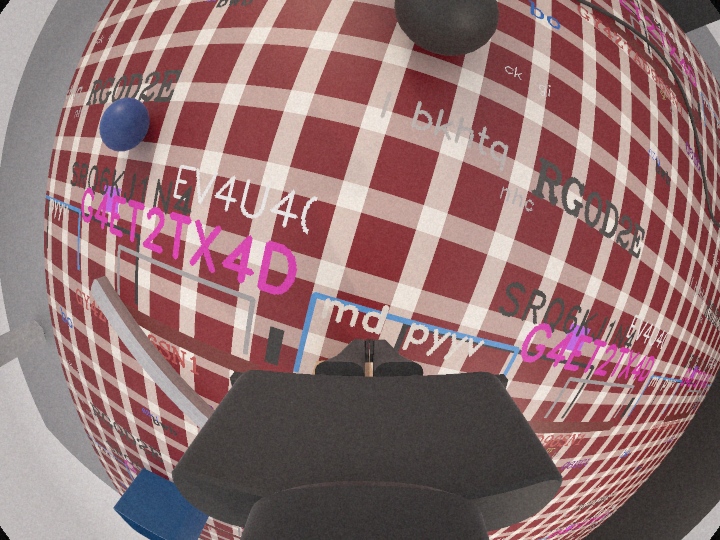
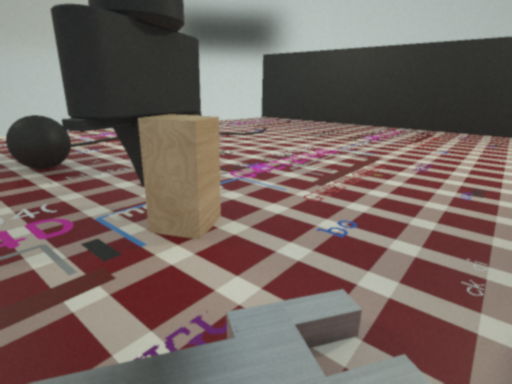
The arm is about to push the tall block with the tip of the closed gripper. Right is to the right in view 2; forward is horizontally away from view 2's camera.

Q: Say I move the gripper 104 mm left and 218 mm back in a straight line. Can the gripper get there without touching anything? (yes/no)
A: yes
